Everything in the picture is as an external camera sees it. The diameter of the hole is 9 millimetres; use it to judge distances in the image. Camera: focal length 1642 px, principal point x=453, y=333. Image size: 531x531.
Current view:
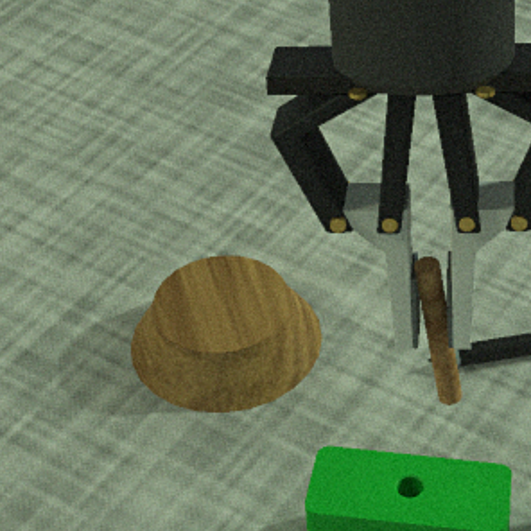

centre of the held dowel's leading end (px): x=450, y=396
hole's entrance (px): x=409, y=486
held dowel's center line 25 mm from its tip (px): x=440, y=341
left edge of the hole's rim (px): x=396, y=486
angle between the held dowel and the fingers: 14.6 deg
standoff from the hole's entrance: 43.2 mm

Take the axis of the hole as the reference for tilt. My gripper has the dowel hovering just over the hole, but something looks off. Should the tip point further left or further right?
Further left.

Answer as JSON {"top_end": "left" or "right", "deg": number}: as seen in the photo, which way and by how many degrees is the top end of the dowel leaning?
{"top_end": "left", "deg": 7.1}

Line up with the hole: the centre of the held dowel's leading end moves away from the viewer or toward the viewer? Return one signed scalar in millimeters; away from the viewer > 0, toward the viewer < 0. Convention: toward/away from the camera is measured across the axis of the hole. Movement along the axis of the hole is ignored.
-2.4

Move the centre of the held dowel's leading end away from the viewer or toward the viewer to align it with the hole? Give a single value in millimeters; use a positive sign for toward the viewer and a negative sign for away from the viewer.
+2.4
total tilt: 7.2 deg
